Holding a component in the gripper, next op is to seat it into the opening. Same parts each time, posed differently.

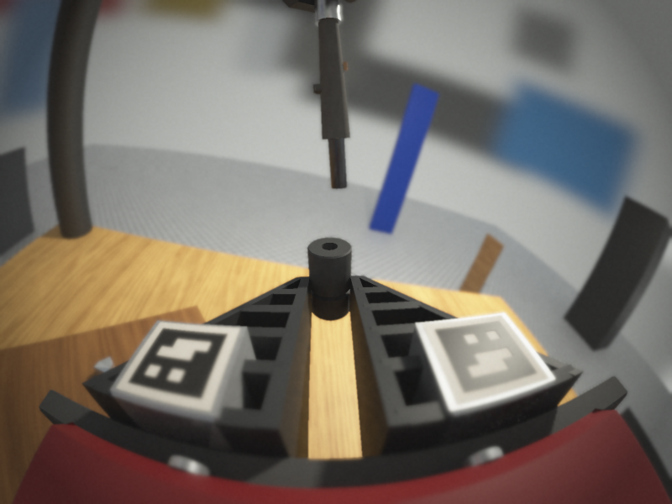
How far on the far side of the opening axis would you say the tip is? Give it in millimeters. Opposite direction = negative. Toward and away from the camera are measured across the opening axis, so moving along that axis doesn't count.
-2
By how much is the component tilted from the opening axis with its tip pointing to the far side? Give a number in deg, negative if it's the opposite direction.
-6
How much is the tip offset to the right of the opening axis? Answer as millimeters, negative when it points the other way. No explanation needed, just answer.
3
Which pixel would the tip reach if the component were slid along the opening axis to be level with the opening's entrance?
(339, 250)
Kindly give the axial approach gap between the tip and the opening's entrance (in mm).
17 mm

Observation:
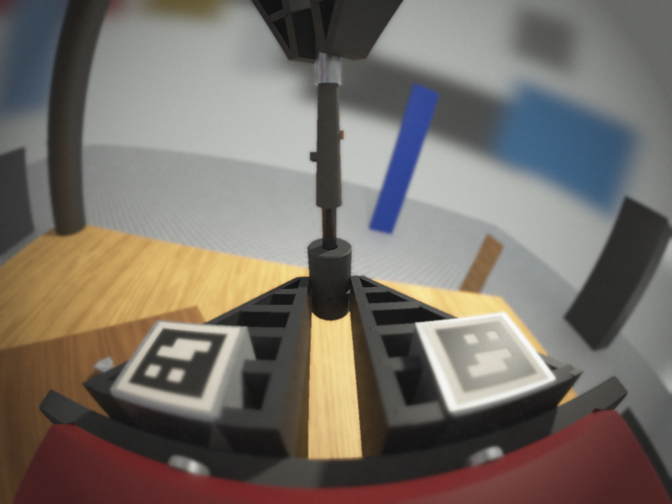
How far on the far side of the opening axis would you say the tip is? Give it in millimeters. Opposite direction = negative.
0
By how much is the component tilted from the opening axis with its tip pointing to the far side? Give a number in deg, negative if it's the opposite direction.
0
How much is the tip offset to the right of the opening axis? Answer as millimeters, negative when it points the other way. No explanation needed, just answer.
0
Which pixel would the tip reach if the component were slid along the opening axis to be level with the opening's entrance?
(329, 246)
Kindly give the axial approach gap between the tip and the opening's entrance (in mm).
0 mm

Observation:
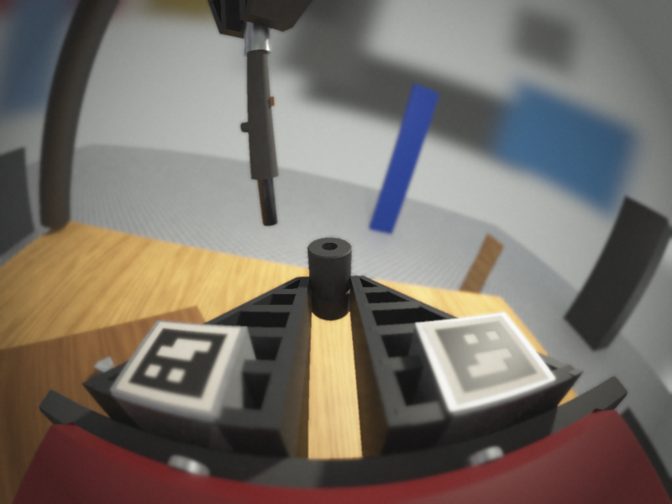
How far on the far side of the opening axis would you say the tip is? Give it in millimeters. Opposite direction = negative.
-2
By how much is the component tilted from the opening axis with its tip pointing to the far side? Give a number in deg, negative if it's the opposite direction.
-3
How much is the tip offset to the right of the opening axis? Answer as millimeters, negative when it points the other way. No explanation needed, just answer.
-15
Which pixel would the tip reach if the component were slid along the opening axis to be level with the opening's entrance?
(273, 254)
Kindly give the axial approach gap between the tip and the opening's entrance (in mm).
9 mm

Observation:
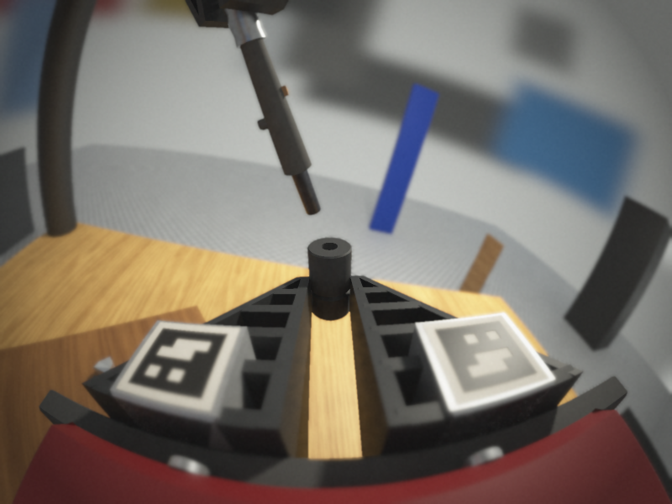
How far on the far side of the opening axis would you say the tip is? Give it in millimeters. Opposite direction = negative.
-2
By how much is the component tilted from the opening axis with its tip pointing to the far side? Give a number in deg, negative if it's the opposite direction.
11
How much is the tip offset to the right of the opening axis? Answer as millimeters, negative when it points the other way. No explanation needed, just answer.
-4
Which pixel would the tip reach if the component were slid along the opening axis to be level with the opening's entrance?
(315, 250)
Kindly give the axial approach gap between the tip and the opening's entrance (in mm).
11 mm

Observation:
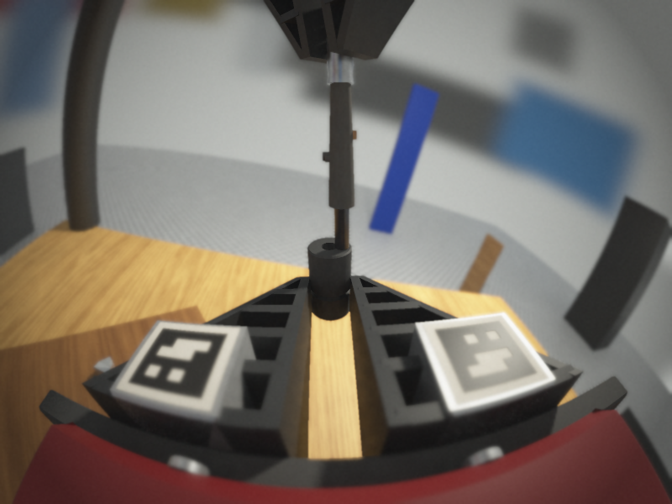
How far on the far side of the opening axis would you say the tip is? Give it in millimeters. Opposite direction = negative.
-1
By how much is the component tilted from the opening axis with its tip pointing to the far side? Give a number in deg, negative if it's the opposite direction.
-1
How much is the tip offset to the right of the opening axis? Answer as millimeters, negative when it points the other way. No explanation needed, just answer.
3
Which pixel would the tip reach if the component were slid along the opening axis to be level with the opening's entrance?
(342, 247)
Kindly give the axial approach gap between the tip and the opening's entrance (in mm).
0 mm

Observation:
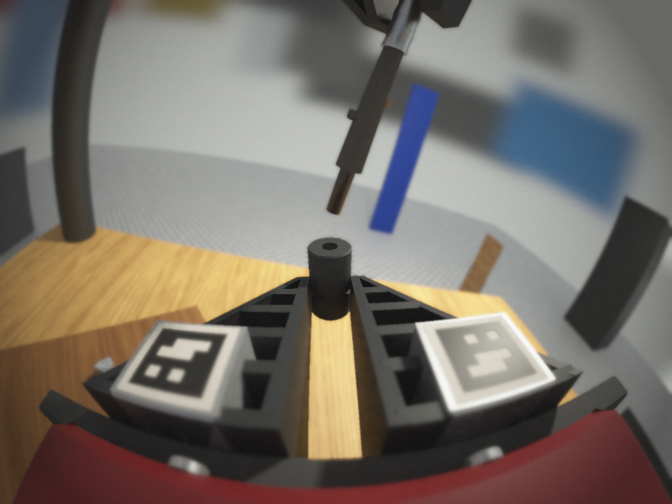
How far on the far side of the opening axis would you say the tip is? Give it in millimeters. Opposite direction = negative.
-1
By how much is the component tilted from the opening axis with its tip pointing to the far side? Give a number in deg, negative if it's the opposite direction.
5
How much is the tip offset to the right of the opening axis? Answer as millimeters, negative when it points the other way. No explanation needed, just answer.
1
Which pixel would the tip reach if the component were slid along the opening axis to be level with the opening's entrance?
(333, 248)
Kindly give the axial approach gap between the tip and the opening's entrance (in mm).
11 mm

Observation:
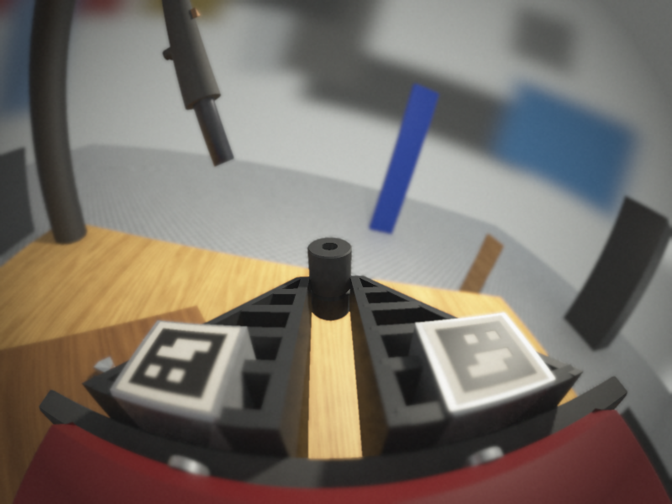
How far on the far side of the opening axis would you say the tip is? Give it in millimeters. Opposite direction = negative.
-17
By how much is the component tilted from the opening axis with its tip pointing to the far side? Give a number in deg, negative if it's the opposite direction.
-4
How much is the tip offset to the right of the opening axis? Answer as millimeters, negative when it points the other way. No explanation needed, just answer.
-22
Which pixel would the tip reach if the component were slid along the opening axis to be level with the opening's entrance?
(246, 290)
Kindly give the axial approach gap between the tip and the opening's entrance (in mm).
28 mm
